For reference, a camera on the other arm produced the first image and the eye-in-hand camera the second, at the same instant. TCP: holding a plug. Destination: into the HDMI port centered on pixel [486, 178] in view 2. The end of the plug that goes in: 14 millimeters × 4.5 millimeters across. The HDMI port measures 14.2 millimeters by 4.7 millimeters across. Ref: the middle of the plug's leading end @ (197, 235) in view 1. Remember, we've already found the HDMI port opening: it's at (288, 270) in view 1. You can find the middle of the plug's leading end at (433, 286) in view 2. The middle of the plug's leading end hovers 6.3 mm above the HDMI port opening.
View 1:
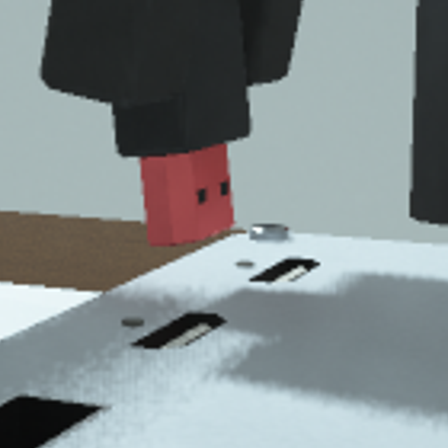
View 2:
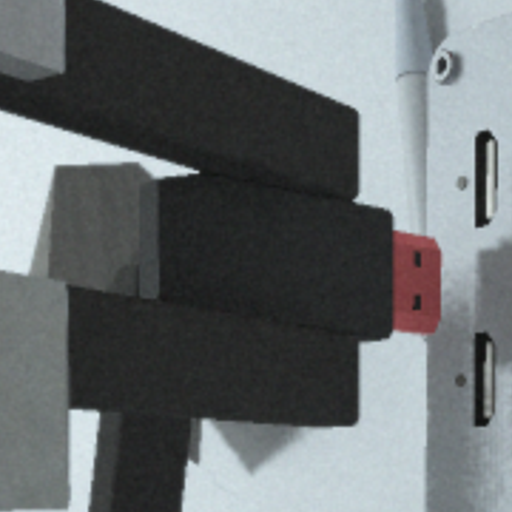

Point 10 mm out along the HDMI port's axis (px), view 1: (289, 181)
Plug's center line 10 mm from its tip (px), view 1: (186, 137)
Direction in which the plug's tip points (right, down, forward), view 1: [0.11, 0.99, 0.09]
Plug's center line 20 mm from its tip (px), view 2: (308, 266)
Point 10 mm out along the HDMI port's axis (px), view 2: (434, 163)
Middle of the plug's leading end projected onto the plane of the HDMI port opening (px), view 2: (466, 292)
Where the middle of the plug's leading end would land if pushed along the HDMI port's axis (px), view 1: (196, 296)

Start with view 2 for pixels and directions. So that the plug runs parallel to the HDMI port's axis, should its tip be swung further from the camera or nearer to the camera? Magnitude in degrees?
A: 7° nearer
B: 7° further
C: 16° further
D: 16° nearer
B

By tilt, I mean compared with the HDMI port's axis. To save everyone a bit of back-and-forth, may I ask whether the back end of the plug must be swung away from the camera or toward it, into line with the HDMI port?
Toward

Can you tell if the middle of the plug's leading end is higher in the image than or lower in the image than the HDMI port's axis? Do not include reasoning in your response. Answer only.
Lower

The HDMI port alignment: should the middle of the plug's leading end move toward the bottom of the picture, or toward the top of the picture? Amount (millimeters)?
17.0 mm up

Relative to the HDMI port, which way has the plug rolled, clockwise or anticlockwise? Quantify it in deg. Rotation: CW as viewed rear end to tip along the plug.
0°

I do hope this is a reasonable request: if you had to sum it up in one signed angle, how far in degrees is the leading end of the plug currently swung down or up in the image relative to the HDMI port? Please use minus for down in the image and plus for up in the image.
+2°

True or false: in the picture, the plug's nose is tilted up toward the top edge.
True
